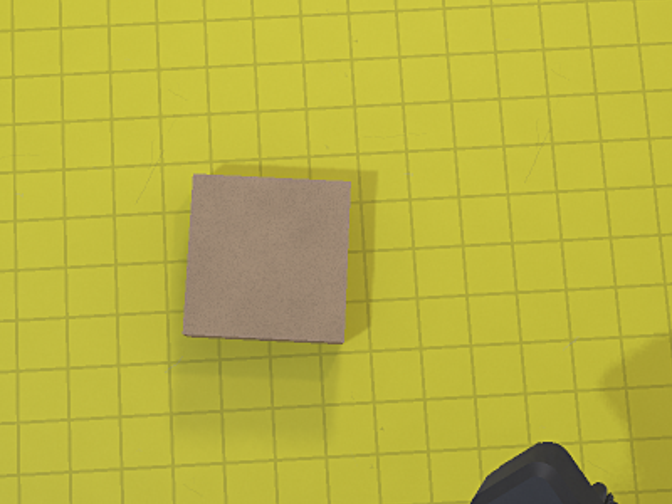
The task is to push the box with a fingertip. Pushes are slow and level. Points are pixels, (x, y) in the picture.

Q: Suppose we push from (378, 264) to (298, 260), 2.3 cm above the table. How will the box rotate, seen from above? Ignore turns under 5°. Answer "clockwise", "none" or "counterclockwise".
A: none
